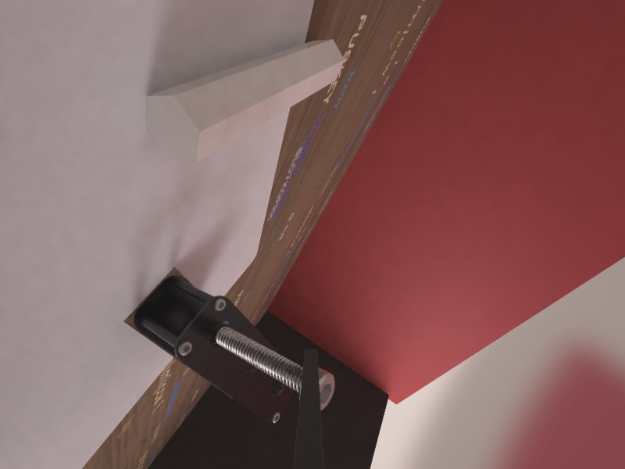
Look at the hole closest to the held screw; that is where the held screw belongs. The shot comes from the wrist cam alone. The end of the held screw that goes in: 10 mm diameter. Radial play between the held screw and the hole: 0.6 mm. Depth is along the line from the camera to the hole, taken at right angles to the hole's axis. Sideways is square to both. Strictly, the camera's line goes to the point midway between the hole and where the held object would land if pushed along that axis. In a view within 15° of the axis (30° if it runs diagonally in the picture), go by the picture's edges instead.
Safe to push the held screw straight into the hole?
Yes. It's lined up and straight, so guide it straight in.
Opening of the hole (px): [221, 334]
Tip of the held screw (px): [223, 335]
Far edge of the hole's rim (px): [227, 337]
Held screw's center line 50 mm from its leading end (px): [295, 376]
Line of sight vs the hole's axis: 45°
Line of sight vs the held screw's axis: 45°
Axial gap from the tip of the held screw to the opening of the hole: 1.7 mm
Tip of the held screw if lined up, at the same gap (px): [223, 335]
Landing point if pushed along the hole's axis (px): [221, 334]
